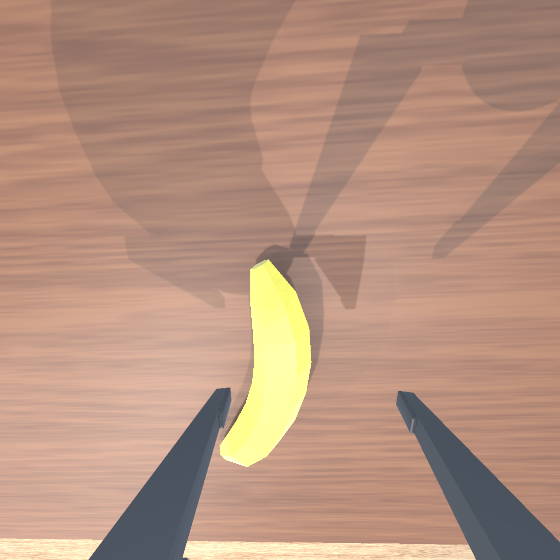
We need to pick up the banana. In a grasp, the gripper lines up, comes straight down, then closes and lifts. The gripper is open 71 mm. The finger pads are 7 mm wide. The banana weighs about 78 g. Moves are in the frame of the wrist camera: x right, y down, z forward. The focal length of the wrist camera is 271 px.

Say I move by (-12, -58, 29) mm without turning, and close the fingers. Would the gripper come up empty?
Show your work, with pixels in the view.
Open fingertips: (219, 264) and (350, 264)
Their height above the table: 10 mm
Way in: clear.
The fingers overlap it by 3 mm from their tips.
They meet a corner or a slope.
That's too steep for friction to hold.
Answer: Yes

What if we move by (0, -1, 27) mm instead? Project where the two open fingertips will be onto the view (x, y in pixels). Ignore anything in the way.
(240, 371) and (374, 373)

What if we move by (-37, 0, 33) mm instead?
(175, 368) and (302, 370)
